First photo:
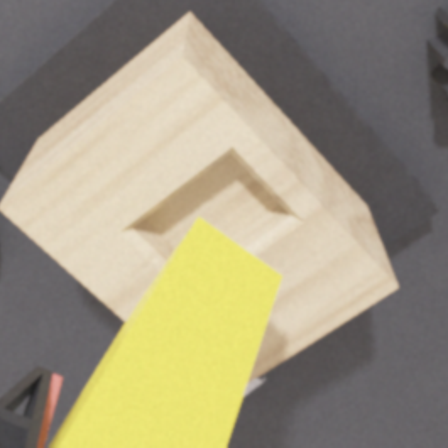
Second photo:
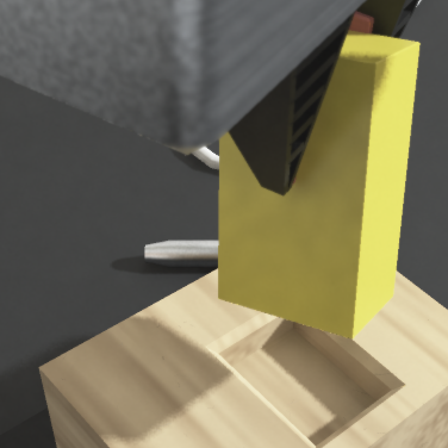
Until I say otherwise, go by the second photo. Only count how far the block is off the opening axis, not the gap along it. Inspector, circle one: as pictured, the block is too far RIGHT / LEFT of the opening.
Left

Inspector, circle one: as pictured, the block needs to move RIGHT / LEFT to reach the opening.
Right

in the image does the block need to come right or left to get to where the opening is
right

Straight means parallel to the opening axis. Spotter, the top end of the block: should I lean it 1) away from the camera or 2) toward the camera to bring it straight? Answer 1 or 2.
2

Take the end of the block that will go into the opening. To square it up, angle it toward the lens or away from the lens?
Away from the lens

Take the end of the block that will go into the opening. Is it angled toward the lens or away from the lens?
Toward the lens

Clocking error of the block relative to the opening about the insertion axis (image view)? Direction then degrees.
CCW 20 deg

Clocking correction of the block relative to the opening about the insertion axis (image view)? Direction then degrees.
CW 20 deg
